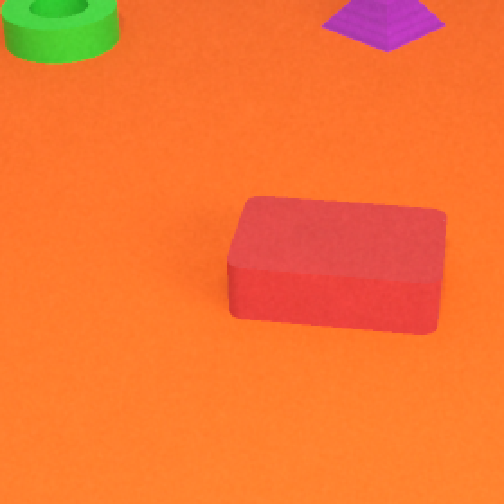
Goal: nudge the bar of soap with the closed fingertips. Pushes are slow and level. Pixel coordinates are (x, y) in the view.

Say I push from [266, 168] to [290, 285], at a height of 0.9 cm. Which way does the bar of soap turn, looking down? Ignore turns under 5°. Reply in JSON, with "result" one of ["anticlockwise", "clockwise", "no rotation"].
{"result": "anticlockwise"}
